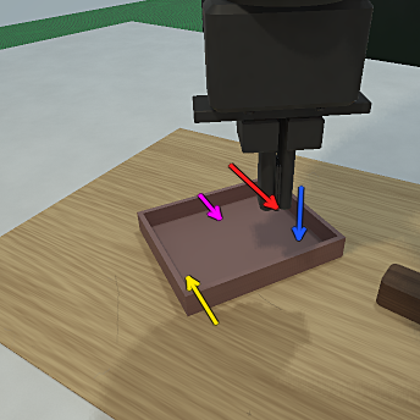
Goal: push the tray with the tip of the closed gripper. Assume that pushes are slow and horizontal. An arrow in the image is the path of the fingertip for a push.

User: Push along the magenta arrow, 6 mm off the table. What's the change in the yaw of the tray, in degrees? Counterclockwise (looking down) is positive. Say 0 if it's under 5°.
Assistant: 0

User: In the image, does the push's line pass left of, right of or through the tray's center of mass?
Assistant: Through it

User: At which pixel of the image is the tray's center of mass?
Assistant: (236, 237)

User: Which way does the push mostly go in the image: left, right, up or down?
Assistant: down
